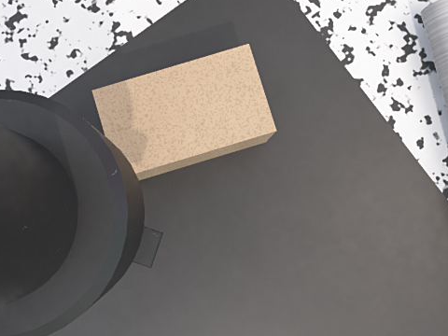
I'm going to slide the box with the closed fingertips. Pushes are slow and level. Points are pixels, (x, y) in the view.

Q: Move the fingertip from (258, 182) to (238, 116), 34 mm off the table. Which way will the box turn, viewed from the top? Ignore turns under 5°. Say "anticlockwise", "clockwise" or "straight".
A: anticlockwise
